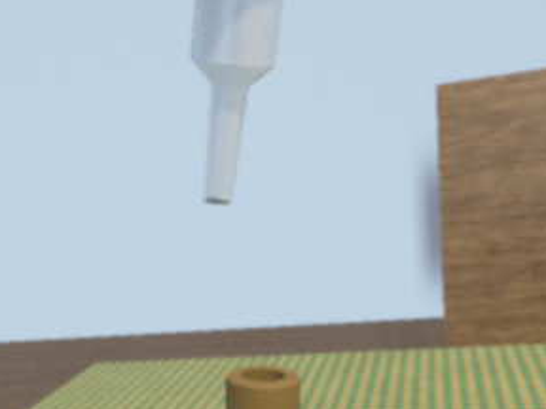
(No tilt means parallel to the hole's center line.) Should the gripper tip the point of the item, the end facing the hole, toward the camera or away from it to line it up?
Toward the camera
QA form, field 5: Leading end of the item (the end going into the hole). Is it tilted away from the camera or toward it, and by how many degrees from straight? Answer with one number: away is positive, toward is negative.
9°
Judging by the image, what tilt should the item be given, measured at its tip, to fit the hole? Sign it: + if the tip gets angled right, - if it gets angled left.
6°
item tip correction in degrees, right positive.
6
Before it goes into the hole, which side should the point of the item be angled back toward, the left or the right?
It should be angled back toward the right.
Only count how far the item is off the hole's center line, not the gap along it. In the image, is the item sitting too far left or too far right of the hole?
Left
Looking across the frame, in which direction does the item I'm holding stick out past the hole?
To the left.
